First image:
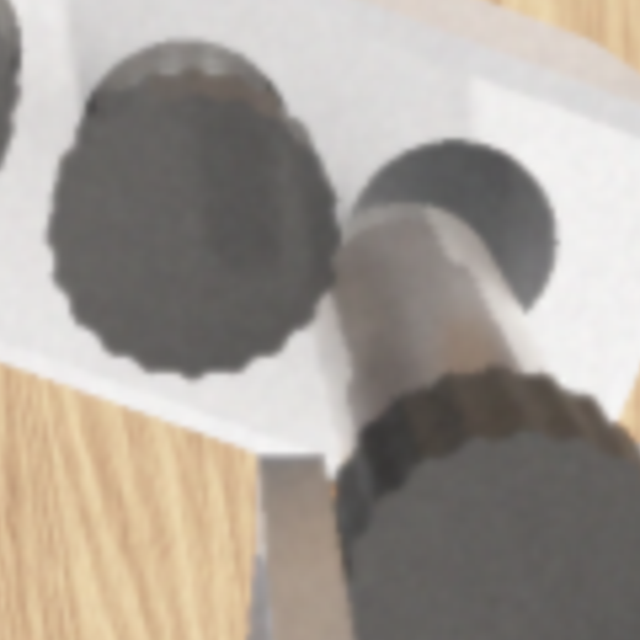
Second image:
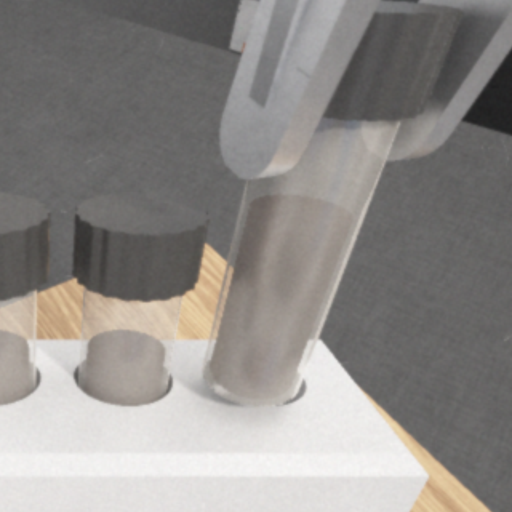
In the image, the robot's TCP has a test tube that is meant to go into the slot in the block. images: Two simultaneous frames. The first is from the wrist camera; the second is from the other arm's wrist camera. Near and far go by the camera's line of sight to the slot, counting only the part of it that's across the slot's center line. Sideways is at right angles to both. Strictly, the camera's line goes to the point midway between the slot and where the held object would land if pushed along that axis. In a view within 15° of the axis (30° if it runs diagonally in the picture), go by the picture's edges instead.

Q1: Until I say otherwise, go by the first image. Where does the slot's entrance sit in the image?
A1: (451, 244)
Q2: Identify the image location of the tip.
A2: (398, 292)
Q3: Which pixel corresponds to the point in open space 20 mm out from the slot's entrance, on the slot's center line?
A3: (496, 317)
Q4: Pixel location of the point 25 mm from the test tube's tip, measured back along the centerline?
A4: (447, 413)
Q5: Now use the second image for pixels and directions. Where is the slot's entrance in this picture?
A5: (254, 377)
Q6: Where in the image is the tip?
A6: (247, 381)
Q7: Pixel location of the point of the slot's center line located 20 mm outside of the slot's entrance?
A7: (284, 267)
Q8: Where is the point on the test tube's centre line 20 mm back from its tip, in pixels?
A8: (282, 268)
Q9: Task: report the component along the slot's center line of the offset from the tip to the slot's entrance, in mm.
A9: 2.2 mm
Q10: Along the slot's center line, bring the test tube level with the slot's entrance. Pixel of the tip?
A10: (244, 392)
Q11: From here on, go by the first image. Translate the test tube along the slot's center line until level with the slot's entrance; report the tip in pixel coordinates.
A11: (395, 284)
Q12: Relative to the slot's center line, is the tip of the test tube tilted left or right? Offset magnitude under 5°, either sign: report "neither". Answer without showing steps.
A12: neither
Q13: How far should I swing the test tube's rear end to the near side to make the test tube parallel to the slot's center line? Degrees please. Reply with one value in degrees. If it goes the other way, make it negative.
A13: 2
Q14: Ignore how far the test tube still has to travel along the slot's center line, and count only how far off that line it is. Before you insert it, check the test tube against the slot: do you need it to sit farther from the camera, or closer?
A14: Closer
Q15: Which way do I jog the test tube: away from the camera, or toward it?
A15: toward
